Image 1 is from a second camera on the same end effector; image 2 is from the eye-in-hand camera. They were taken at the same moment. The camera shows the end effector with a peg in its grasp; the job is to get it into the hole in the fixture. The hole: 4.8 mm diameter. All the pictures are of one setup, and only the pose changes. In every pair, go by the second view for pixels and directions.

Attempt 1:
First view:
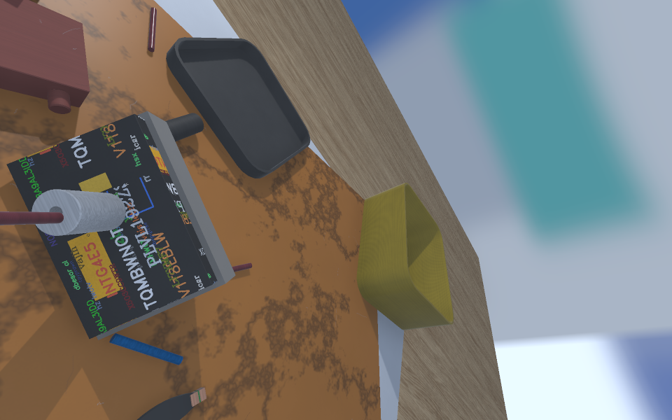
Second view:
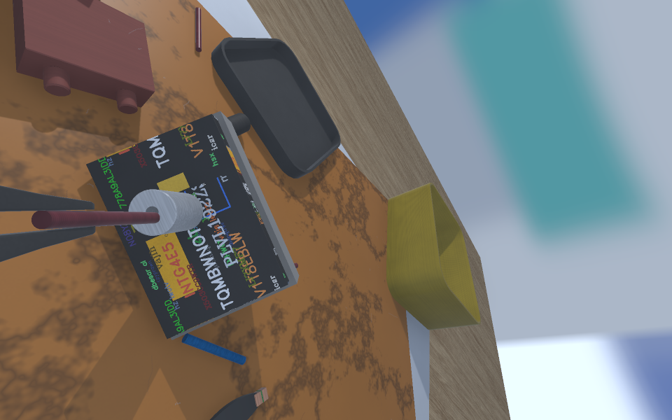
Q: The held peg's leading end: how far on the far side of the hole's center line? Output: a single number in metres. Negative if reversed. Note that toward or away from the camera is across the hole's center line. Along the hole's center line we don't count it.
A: -0.001
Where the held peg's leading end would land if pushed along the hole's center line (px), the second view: (154, 217)

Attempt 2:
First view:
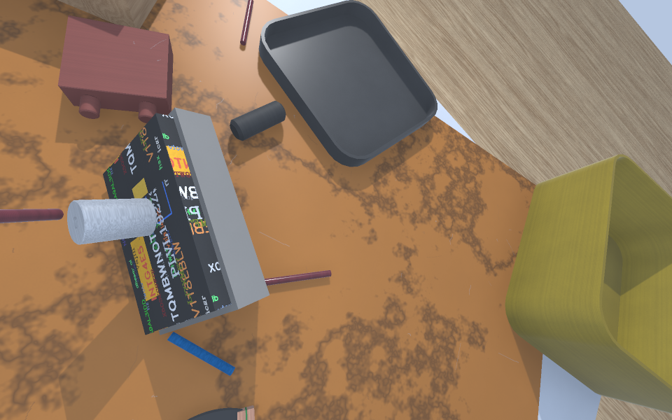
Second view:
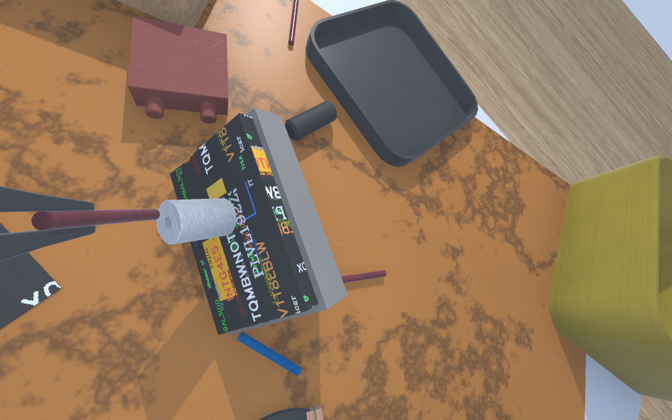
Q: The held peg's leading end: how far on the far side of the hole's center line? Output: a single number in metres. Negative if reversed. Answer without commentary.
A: 0.000
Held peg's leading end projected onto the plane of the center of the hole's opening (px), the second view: (167, 213)

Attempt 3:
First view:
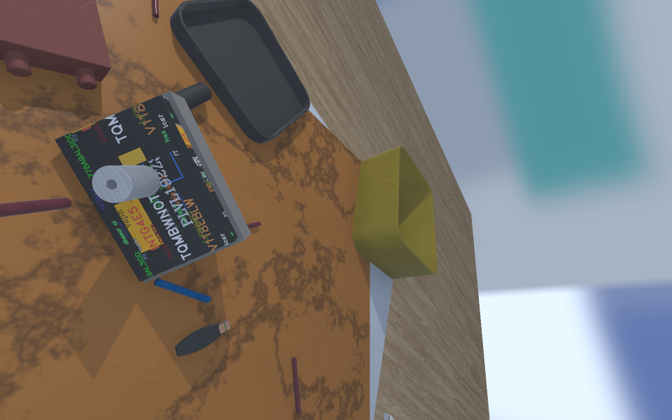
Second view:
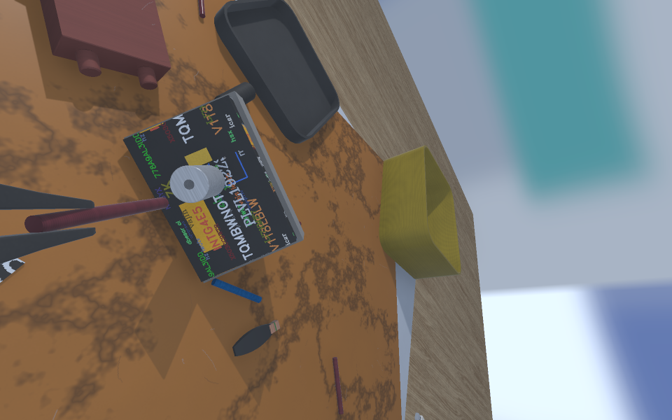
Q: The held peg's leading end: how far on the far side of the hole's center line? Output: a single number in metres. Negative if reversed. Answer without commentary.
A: -0.001
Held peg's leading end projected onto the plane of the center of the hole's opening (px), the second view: (193, 194)

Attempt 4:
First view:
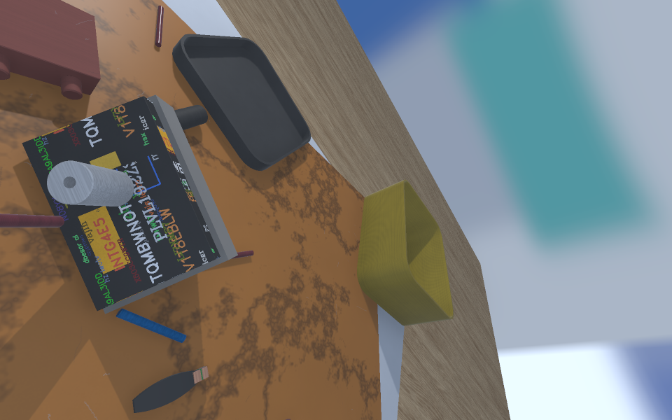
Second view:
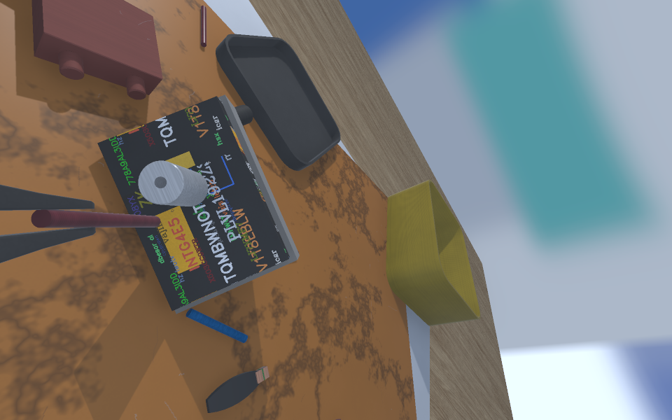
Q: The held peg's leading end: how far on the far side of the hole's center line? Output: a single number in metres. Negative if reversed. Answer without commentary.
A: -0.003
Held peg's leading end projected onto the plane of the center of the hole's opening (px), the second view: (163, 221)

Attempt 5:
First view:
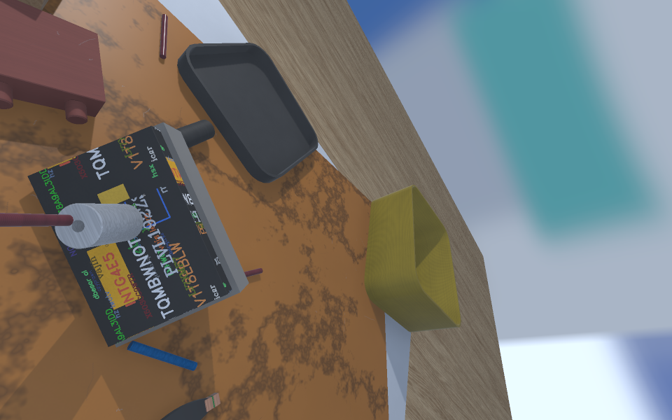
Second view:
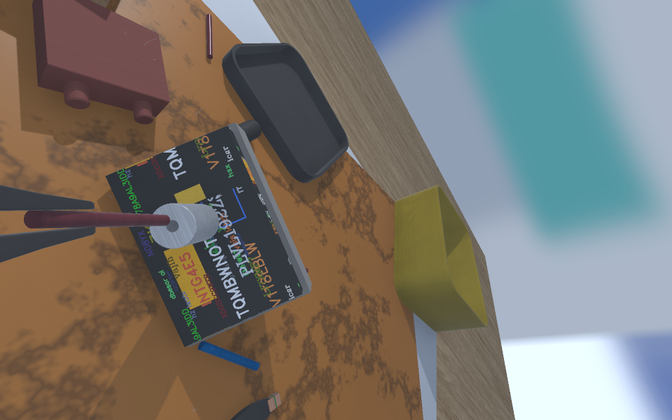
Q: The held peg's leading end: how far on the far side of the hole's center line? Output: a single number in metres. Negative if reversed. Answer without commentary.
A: 0.001
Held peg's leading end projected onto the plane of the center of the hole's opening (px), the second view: (168, 220)
